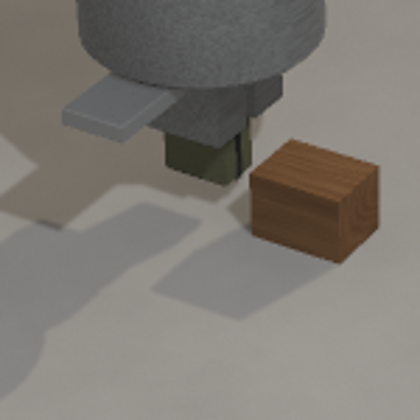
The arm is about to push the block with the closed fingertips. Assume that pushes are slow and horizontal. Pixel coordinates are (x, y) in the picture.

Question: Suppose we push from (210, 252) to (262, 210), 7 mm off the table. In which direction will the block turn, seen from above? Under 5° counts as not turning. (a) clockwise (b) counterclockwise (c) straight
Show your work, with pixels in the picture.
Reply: In the picture, it goes mostly right.
The center of mass is at (315, 201). Projected to the push's height, it's at (315, 213).
The push's line passes above the center of mass.
Pushing right, above the center of mass, turns it clockwise.
Answer: a
